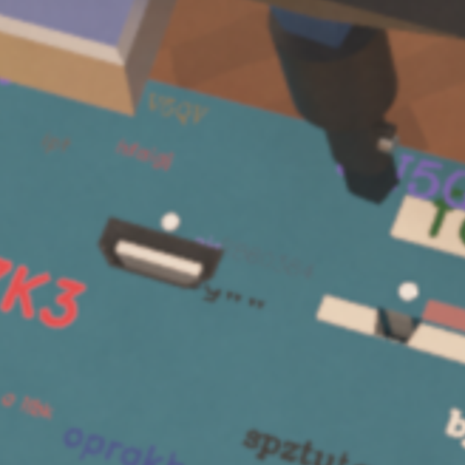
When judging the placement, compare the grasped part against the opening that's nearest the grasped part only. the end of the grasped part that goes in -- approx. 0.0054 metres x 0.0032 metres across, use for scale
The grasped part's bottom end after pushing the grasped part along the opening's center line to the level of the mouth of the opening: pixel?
[391, 264]
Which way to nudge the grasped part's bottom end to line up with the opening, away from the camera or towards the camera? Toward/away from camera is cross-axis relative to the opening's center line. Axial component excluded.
towards
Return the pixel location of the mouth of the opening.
[395, 326]
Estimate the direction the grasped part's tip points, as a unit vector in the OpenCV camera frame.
[0.19, 0.41, 0.89]
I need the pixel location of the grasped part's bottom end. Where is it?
[373, 193]
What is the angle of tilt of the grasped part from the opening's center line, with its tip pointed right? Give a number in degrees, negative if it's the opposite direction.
0
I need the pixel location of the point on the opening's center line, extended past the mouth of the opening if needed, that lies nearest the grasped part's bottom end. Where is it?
[376, 260]
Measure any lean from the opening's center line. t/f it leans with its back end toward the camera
false
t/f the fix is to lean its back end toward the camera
true
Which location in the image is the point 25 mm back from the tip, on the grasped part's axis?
[335, 55]
